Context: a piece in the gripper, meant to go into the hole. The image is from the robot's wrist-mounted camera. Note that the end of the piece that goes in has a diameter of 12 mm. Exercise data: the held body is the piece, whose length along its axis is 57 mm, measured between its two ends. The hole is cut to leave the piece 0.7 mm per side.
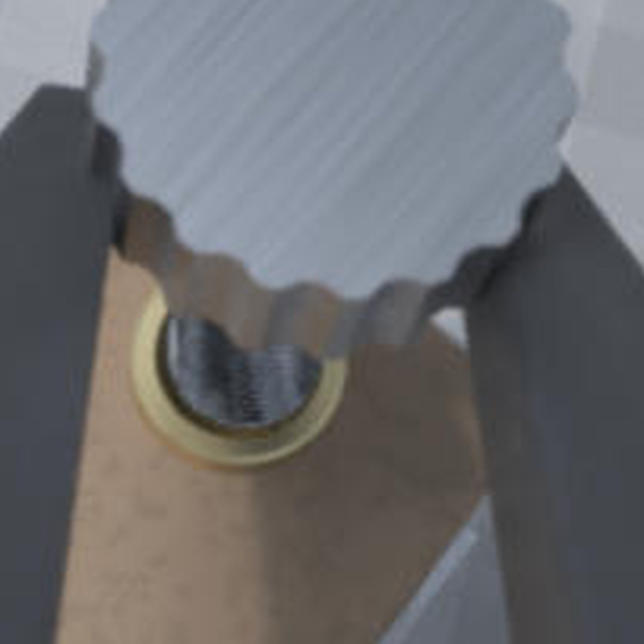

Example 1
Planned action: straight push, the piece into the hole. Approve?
Yes. It's lined up and straight, so slide it straight in.
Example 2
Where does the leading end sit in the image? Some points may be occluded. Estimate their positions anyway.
(243, 356)
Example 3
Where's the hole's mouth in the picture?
(239, 356)
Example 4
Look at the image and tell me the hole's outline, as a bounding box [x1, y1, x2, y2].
[153, 274, 324, 439]
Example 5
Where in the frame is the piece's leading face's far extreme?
(264, 289)
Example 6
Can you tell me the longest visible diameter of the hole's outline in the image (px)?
171
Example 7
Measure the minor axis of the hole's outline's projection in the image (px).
164
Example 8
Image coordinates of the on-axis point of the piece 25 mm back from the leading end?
(277, 248)
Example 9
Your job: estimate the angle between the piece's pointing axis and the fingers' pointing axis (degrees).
43
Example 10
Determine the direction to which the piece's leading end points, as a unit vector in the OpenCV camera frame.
[-0.14, 0.42, 0.90]
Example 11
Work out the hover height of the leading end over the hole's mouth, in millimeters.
1.2
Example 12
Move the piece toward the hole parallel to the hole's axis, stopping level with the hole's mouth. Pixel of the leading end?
(241, 360)
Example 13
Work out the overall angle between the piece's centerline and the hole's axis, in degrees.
0
